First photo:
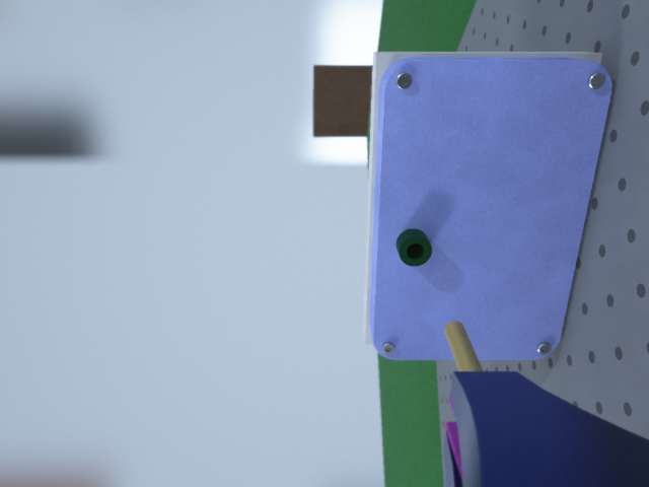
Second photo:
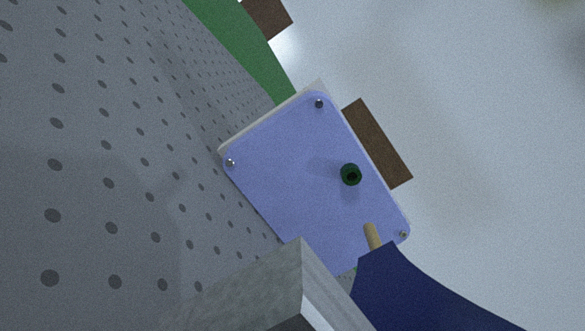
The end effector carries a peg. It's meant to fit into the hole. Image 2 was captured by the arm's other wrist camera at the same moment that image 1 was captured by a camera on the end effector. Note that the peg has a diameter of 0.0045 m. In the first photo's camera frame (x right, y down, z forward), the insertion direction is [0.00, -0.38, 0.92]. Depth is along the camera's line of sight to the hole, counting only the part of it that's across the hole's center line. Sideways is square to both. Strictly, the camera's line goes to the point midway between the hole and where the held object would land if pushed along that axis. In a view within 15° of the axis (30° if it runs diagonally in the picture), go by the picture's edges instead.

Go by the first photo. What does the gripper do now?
Tilt the peg's rear end 3 deg nearer to the camera, pivoting on its tip. Shift the peg 1.1 mm to the left and 0.8 mm nearer to the camera. Then guide it straight in.
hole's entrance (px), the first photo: [415, 251]
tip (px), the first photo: [453, 328]
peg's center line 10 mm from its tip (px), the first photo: [465, 356]
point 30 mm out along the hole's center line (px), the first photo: [435, 299]
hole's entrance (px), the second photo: [351, 176]
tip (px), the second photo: [368, 227]
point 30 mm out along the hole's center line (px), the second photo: [364, 207]
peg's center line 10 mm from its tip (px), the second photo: [374, 242]
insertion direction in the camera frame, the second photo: [0.00, -0.38, 0.92]
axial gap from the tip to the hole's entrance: 43.3 mm
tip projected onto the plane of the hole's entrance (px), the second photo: [349, 178]
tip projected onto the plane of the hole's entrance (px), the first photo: [419, 252]

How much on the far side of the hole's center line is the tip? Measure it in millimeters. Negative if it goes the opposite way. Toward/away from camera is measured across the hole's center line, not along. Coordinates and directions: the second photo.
0.0
